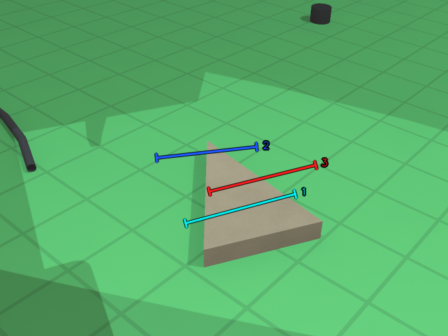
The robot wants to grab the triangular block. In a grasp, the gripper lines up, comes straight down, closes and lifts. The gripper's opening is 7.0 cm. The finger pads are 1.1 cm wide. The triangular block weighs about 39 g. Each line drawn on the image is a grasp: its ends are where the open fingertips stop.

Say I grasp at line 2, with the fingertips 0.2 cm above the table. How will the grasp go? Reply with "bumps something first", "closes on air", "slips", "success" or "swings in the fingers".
success
